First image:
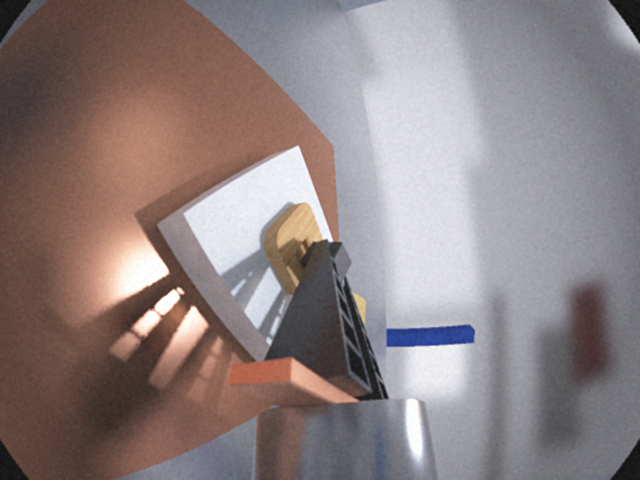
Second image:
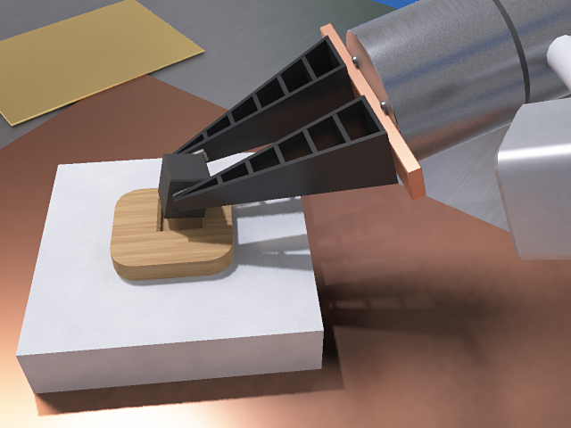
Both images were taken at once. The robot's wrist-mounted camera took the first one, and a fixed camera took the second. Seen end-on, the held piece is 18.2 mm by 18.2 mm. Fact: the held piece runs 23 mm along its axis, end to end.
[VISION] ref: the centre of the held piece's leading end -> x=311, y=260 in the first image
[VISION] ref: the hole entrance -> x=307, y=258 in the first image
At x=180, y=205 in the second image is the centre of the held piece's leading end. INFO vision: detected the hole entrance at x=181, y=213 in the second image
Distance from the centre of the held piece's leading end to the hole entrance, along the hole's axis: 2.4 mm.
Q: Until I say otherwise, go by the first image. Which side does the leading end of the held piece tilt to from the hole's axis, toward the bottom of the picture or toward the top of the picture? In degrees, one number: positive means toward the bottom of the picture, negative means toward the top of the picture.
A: -7

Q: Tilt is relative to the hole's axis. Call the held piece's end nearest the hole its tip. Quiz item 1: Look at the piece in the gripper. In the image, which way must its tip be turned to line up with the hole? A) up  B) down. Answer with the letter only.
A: B

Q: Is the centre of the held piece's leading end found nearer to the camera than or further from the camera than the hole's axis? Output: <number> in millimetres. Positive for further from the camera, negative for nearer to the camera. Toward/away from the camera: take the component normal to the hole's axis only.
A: 1.5

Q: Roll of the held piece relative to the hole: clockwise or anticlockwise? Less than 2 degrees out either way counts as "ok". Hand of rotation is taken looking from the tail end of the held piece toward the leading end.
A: anticlockwise

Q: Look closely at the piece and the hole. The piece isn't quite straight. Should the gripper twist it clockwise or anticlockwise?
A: clockwise

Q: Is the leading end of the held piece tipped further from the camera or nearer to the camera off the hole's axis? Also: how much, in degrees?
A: further, 11 degrees

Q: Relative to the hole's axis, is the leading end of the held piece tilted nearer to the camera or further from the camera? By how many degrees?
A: further, 11 degrees
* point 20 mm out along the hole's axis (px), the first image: x=335, y=255
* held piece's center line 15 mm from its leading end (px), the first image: x=330, y=262
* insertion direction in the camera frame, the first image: [-0.90, 0.11, 0.43]
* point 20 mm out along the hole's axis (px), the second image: x=176, y=179
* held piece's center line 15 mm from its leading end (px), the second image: x=185, y=180
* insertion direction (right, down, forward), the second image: [0.00, 0.72, 0.69]
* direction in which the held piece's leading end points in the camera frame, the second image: [-0.23, 0.72, 0.66]
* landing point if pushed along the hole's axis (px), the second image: x=181, y=209
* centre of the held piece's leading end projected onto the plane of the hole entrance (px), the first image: x=308, y=261

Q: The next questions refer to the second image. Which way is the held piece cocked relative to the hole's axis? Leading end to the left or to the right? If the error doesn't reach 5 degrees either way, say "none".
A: left

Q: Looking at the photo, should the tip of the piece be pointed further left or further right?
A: It should be pointed further right.
